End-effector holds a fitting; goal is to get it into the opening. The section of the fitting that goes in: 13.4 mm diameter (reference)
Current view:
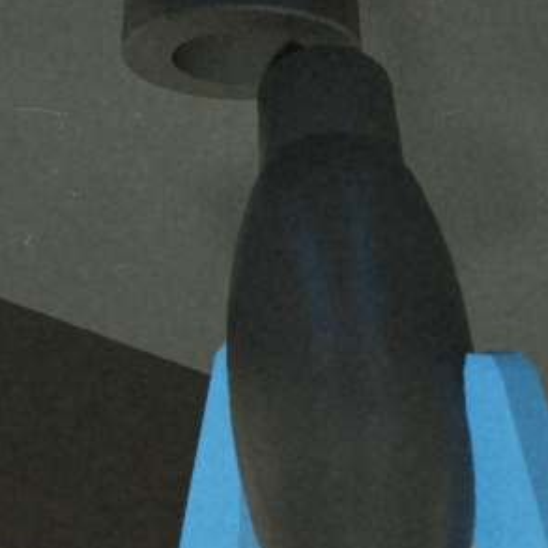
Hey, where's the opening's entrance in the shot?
(241, 59)

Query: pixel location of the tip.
(324, 89)

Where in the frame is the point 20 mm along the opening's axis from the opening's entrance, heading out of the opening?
(241, 271)

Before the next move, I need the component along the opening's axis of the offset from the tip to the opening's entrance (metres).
0.0023 m

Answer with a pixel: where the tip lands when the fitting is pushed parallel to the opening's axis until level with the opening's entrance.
(323, 67)

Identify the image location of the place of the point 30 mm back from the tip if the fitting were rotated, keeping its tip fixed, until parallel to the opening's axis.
(339, 431)

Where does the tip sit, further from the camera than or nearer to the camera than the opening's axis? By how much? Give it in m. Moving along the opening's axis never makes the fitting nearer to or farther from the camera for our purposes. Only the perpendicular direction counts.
further, 0.0024 m

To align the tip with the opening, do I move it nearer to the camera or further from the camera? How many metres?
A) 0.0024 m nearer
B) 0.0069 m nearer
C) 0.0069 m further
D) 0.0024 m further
A

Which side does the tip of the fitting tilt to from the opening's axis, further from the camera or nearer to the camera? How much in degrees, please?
further, 20 deg

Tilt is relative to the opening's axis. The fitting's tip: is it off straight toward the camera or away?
Away, by 20°.

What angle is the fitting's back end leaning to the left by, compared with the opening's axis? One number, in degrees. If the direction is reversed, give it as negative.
-1

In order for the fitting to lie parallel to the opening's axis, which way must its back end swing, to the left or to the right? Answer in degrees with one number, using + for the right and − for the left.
-1

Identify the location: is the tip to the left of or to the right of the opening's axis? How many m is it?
right, 0.0081 m
